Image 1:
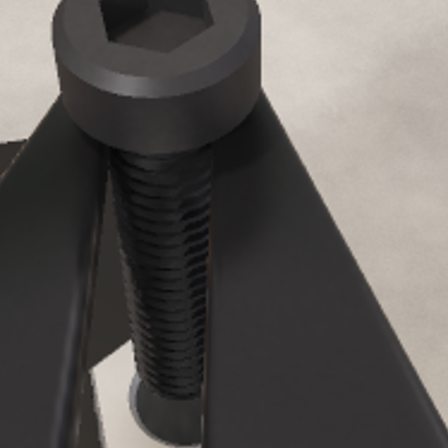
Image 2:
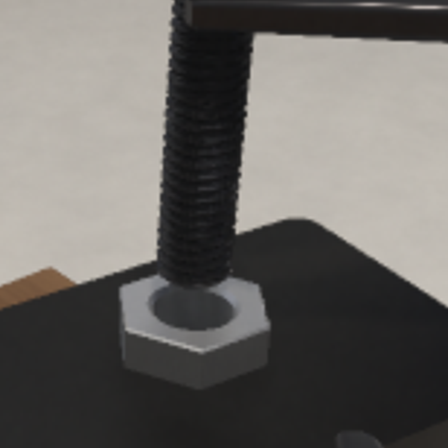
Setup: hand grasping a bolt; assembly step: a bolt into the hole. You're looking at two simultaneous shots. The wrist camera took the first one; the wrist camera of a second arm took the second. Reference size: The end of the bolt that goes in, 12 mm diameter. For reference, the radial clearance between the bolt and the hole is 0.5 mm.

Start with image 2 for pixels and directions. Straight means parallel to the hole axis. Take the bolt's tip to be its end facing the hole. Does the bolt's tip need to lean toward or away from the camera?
It needs to lean toward the camera.
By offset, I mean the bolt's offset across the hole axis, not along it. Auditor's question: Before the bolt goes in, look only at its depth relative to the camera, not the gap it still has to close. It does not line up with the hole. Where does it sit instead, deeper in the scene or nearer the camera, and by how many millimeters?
Nearer the camera, 0.7 mm
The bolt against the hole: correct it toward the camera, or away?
away
